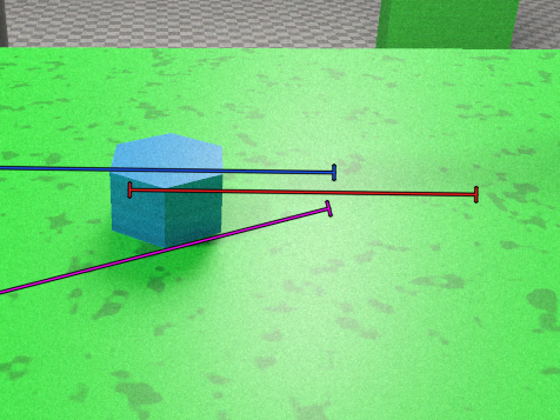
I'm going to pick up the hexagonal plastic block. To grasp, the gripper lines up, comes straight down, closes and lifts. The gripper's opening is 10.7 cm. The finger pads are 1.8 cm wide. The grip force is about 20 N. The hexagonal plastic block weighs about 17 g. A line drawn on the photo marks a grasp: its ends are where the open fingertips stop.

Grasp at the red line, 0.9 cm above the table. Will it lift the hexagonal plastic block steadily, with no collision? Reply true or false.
false
